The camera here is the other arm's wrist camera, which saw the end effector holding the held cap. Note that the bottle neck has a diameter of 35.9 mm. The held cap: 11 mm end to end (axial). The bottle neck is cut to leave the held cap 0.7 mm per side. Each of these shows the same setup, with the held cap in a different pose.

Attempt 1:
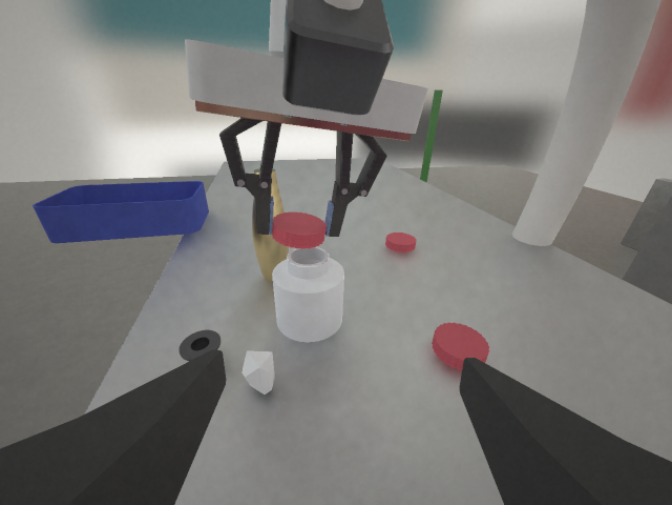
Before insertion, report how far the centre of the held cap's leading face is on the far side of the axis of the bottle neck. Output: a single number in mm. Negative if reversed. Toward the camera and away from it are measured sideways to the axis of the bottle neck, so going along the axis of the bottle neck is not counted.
-3.1
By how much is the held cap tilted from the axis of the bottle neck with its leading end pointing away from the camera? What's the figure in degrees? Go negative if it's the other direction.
2
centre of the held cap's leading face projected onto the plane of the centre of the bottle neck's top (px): [299, 257]

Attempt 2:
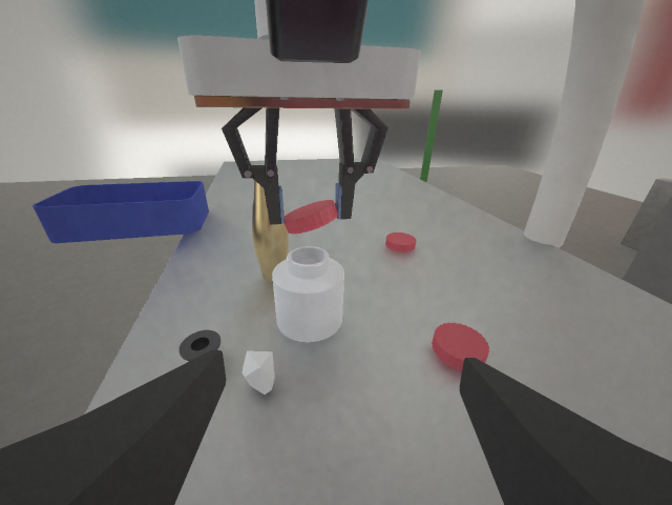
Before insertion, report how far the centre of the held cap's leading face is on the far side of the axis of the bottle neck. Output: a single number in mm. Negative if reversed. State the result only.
0.6
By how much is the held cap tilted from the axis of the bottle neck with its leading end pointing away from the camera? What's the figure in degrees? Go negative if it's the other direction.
-8
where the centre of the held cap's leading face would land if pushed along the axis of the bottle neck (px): [313, 255]

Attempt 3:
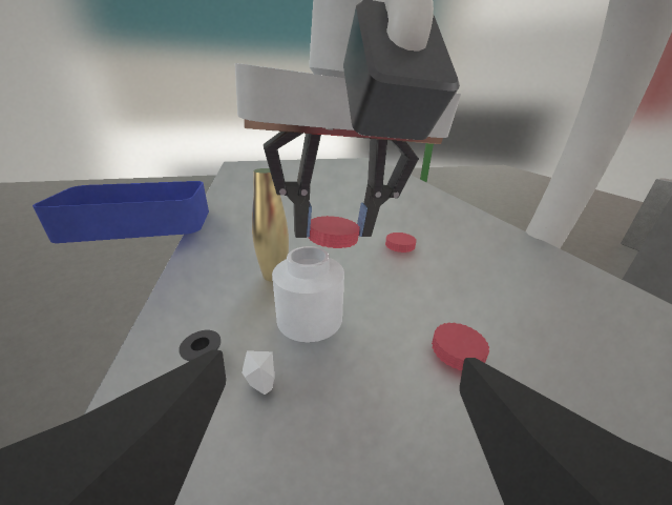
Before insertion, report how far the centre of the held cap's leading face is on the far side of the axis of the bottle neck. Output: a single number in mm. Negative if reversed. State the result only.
5.0
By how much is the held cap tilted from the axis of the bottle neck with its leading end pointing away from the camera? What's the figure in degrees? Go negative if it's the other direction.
-2
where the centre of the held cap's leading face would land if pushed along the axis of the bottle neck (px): [332, 252]

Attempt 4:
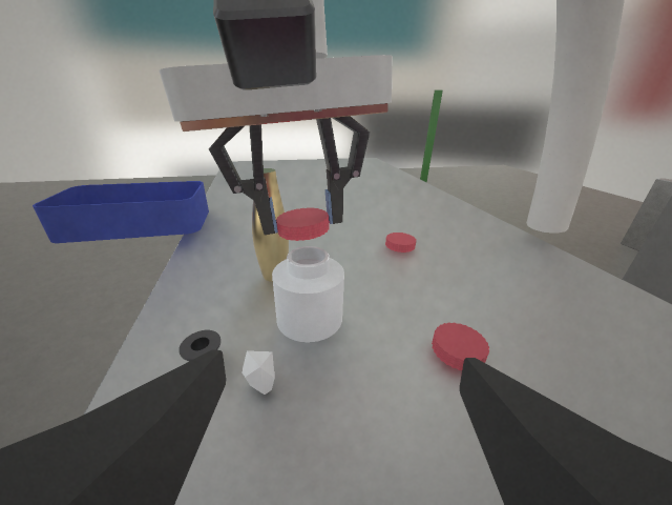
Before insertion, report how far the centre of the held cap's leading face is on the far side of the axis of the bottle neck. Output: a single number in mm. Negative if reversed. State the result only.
5.7
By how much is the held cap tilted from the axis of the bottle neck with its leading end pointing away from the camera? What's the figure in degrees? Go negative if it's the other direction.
-1
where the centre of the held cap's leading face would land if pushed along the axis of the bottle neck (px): [304, 252]
